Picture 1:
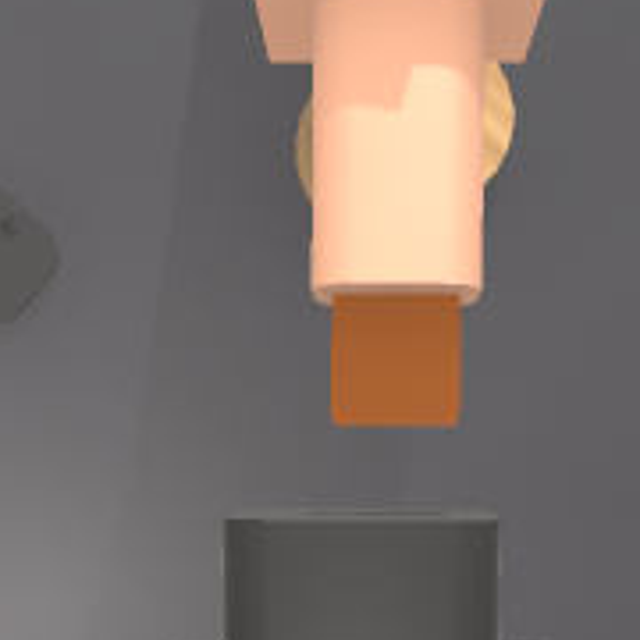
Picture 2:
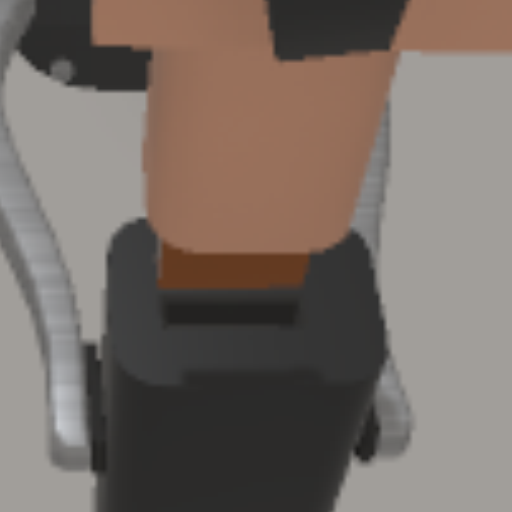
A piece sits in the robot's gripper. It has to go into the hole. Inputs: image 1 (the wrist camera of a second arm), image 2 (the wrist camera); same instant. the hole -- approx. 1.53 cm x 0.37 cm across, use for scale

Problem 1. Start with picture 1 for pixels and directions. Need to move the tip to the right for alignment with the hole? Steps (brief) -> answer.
Tip at (395, 425), hole at (376, 513)
Gap along the axis ≈ 10.3 mm
Pushed straight in, it lands at (394, 512)
Its miss has a component of 17.7 px to the right
Scale that way ≈ 8.42 px/mm
Offset = 17.7 / 8.42 = 2.1 mm
Answer: no
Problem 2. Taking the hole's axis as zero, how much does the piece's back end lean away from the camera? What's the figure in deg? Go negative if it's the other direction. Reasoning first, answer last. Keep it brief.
Tip at (395, 425)
30 mm back along its center line: (397, 164)
If it were straight, that would be at (397, 161)
The difference has a component of 2.7 px further from the camera
At about 1.88 px/mm, that's 2.7 / 1.88 = 1.4 mm
Its back end leans asin(1.4 / 30) = 3° that way, so its tip points nearer to the camera
Answer: 3
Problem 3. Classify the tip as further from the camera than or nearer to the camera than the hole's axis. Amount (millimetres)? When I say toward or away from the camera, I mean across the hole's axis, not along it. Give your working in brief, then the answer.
Picture 1: tip at (395, 425), hole at (376, 513)
Picture 2: tip at (228, 275), hole at (234, 310)
Let g be the gap along the axis, d the offset away from picture 1's camera, and s the offset to the right in picture 1
s ≈ 2.1 mm
In picture 1 it looks 10.4 mm out along the axis: 1.0 g + 0.05 d = 10.4
In picture 2 it looks 3.5 mm out along the axis: 0.62 g - 0.76 d - 0.19 s = 3.5
Solving: g = 10.2 mm, d = 3.2 mm
Answer: 3.2 mm further
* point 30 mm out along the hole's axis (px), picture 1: (378, 249)
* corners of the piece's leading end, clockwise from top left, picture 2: (158, 263), (293, 262), (297, 287), (160, 289)
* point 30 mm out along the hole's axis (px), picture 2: (269, 117)
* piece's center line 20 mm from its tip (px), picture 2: (252, 146)
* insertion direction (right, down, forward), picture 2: [-0.12, 0.70, 0.70]
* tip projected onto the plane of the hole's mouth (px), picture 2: (218, 334)
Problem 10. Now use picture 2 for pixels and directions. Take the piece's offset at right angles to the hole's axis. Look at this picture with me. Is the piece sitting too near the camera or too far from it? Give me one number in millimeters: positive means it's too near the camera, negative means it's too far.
+3.6 mm
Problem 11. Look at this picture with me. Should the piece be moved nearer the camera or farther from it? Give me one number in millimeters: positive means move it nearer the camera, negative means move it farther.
-3.6 mm
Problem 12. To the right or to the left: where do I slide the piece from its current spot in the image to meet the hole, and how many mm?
To the right, 1.3 mm
